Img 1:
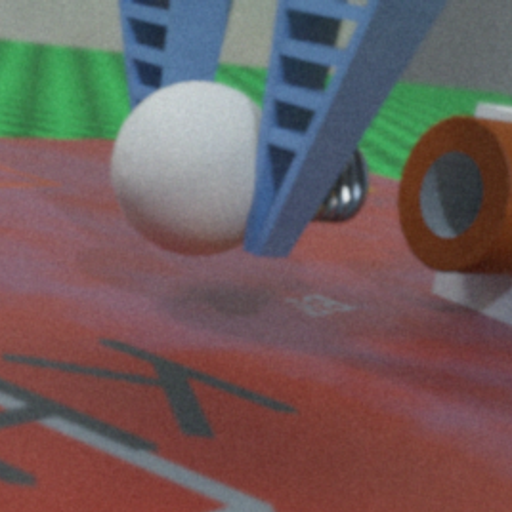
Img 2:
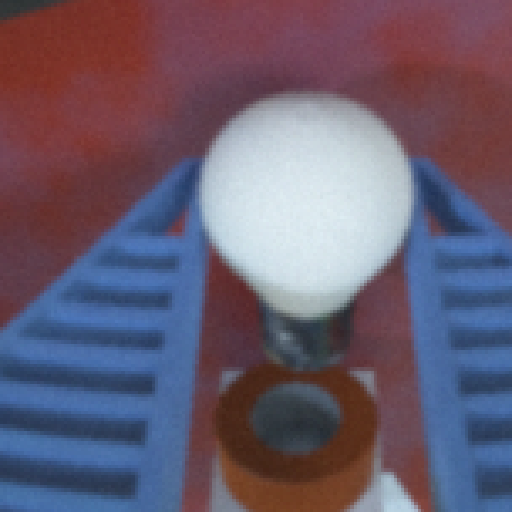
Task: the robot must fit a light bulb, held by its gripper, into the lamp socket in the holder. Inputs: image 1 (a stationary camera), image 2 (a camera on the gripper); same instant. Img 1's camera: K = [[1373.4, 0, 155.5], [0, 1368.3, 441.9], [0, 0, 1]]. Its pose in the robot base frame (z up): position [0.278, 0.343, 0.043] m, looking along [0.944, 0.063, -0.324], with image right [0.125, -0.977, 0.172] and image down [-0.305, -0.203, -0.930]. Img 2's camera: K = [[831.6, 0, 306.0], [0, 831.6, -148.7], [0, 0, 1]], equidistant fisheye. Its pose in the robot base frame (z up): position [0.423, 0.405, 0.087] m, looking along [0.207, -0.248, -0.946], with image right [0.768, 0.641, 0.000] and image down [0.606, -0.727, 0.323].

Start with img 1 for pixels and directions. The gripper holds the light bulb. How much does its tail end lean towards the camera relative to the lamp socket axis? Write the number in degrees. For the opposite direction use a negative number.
0
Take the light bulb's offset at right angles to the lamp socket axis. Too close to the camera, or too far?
Too far.
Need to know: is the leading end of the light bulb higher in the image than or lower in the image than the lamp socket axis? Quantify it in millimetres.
0.4 mm higher
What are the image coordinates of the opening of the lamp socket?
(451, 194)
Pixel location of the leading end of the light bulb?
(344, 182)
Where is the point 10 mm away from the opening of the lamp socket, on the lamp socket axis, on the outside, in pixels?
(403, 190)
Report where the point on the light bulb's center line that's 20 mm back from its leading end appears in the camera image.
(233, 173)
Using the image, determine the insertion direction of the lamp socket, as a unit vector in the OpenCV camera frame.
[0.83, -0.04, 0.56]
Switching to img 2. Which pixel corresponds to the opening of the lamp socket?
(296, 417)
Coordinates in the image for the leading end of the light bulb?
(306, 337)
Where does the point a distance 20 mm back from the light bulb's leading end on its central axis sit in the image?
(306, 232)
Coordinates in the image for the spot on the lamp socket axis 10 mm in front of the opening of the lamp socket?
(295, 380)
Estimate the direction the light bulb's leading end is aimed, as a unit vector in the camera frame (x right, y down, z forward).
[0.00, 0.95, 0.32]
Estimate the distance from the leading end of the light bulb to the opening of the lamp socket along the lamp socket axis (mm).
20.3
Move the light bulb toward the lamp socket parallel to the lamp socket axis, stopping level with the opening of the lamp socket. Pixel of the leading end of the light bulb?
(307, 417)
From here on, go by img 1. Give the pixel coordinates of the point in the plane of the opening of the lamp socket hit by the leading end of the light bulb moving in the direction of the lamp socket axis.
(444, 191)
